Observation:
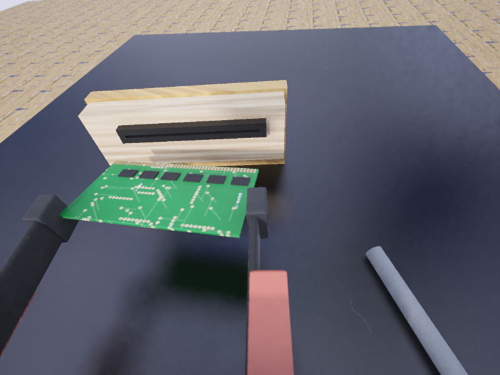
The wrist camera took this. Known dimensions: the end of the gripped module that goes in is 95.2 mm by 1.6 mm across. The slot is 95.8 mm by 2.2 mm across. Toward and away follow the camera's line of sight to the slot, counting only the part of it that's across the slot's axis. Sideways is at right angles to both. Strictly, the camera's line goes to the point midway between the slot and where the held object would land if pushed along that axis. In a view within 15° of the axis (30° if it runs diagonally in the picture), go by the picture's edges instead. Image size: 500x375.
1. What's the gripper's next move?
Swing the gripped module's back end 11.8° right and 3.8° to the far side, pivoting on its leading end. Move the gripped module 1.1 mm left and 1.2 mm to the near side. Then guide it straight in.
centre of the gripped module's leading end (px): (183, 165)
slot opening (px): (191, 133)
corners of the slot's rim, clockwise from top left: (127, 135), (256, 129), (256, 132), (128, 138)
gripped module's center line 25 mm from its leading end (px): (166, 191)
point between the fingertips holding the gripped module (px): (156, 204)
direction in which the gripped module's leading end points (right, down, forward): [0.19, -0.63, 0.75]
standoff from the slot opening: 30.8 mm
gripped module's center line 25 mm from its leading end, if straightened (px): (175, 196)
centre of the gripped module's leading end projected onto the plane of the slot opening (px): (192, 135)
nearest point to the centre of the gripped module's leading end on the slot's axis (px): (182, 163)
